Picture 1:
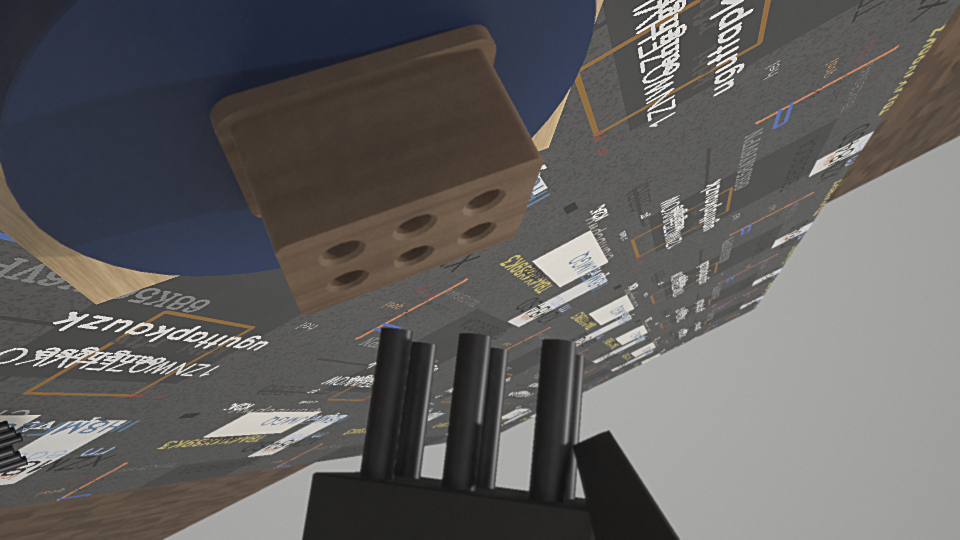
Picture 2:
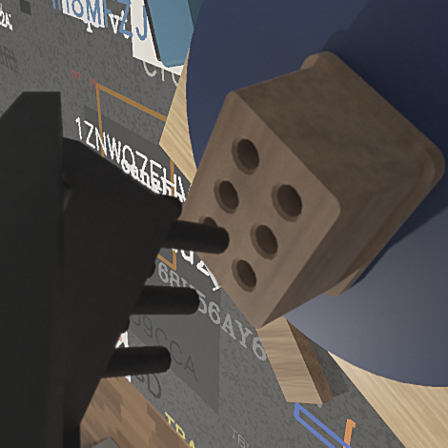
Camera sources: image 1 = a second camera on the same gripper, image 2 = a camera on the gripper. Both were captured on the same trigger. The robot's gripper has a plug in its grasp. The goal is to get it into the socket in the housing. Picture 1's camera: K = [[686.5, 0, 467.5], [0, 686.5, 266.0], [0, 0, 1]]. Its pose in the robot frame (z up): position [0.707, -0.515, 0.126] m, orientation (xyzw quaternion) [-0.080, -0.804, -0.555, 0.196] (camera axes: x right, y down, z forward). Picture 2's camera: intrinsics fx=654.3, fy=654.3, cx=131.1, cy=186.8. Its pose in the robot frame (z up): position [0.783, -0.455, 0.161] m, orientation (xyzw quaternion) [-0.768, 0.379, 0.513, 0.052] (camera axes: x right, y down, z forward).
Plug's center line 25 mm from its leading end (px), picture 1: (466, 517)
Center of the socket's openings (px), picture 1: (414, 242)
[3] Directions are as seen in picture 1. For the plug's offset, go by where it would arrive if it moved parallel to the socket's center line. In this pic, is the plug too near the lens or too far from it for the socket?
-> Too near
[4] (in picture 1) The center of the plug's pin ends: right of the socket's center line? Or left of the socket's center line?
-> Right
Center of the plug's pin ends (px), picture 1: (485, 343)
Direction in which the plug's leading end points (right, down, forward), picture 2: [0.69, 0.14, 0.71]
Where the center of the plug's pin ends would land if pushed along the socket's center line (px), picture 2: (253, 242)
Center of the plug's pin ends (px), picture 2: (166, 283)
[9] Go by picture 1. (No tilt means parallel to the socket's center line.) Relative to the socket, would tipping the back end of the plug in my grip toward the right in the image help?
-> Yes
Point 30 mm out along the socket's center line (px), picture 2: (115, 275)
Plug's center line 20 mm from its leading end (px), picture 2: (84, 278)
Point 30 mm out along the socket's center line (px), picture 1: (489, 411)
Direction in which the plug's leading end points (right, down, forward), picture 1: [0.11, -0.96, 0.25]
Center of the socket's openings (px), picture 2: (244, 218)
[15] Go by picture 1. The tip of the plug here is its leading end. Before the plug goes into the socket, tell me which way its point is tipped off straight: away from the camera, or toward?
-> Toward
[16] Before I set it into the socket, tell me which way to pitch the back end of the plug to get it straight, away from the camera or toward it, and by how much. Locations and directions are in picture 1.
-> Toward the camera by 2°
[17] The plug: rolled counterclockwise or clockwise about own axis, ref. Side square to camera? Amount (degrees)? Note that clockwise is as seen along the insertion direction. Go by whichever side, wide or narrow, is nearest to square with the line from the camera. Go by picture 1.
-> Counterclockwise, 14°
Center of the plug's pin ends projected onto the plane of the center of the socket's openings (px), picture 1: (431, 226)
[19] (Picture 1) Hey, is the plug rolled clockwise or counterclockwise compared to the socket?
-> Counterclockwise
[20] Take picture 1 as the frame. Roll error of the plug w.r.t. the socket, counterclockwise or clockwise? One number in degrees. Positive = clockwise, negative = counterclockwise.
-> -21
